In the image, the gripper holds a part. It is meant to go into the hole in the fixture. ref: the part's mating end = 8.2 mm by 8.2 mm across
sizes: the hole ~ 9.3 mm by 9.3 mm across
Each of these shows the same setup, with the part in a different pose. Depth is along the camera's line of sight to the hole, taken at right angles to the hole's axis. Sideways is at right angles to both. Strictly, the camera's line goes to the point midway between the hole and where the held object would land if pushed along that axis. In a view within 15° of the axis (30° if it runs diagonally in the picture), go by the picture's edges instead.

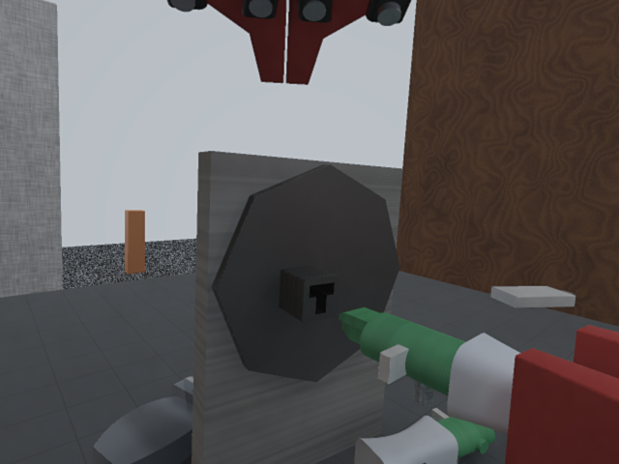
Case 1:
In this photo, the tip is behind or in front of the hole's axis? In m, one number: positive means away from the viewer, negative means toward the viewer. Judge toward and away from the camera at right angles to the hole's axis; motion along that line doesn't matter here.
0.003
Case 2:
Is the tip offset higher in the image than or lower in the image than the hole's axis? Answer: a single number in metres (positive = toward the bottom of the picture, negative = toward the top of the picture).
0.002
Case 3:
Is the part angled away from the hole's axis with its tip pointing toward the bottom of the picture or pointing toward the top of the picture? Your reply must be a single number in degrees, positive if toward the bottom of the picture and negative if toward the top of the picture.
4
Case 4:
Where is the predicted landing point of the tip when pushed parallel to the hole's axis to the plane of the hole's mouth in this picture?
(324, 309)

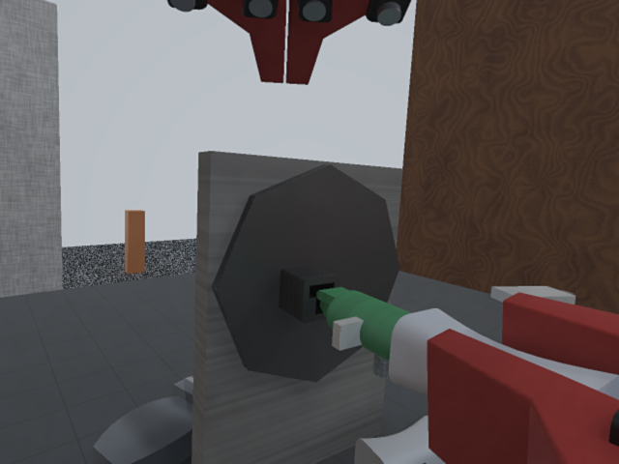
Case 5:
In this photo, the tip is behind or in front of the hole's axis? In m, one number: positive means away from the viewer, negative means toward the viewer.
0.000
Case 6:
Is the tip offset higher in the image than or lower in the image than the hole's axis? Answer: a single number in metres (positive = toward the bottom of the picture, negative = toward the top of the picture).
0.000
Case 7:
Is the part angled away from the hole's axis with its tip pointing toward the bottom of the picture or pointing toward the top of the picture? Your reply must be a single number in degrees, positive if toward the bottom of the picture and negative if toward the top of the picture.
0
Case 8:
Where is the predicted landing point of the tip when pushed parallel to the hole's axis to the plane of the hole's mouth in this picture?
(321, 298)

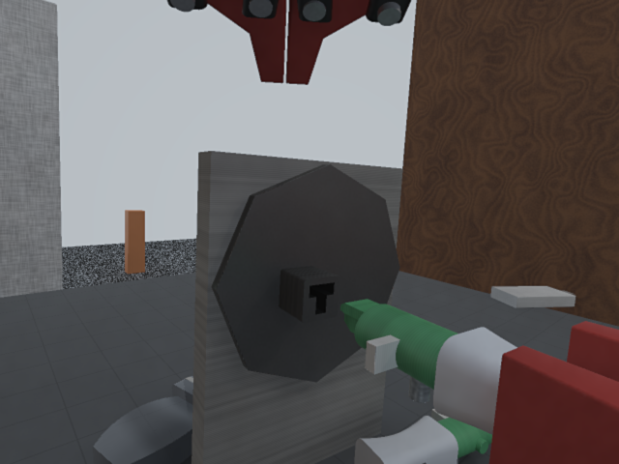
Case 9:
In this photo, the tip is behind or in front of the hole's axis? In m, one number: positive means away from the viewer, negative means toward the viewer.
0.000
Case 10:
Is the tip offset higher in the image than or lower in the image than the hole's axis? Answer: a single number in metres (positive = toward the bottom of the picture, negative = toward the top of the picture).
0.000
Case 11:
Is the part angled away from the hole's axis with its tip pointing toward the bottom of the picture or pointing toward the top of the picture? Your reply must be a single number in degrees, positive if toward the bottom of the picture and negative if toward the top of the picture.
0
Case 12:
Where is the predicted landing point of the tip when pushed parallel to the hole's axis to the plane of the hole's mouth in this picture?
(321, 298)

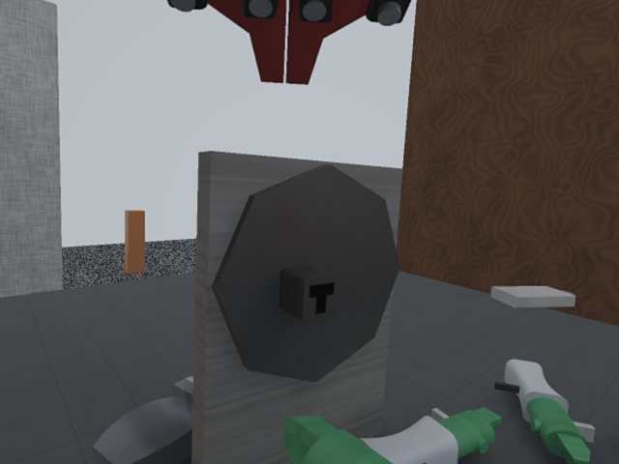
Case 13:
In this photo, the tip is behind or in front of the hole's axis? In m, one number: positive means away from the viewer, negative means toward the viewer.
-0.008
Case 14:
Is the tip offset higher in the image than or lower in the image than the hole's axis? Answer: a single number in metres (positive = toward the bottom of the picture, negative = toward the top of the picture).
0.030
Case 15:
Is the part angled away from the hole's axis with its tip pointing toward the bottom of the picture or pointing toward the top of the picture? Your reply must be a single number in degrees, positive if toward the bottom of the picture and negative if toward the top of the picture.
6
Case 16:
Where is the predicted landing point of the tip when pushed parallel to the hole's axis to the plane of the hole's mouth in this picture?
(241, 374)

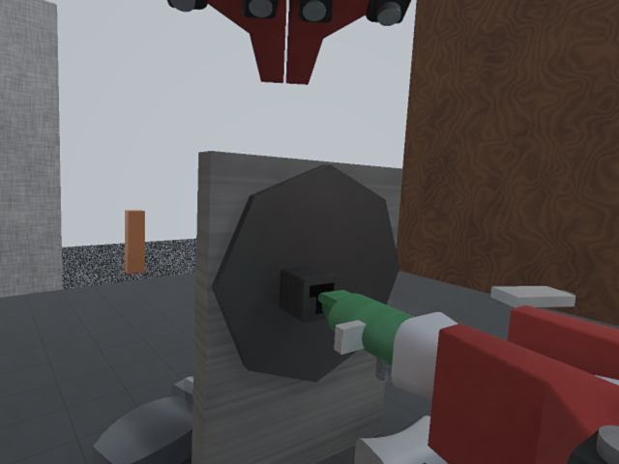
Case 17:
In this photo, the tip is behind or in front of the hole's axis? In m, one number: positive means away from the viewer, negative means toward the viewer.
0.000
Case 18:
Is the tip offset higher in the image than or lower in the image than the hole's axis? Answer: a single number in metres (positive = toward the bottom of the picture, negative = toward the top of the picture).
0.000
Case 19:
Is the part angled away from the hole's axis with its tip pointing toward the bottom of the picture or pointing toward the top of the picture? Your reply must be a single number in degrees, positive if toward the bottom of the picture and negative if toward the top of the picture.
0
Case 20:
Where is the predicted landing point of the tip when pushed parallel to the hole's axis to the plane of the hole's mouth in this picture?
(321, 299)

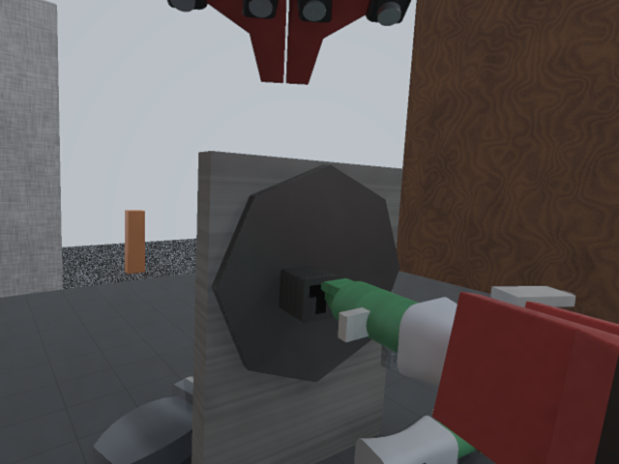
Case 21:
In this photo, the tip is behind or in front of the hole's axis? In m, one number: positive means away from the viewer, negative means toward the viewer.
-0.002
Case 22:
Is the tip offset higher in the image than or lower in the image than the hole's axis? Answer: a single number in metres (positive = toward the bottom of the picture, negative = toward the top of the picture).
-0.003
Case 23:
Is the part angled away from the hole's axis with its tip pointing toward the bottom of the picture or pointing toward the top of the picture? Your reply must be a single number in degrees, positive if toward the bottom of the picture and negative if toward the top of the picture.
0
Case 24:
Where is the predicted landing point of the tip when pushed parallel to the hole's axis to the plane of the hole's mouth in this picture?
(321, 287)
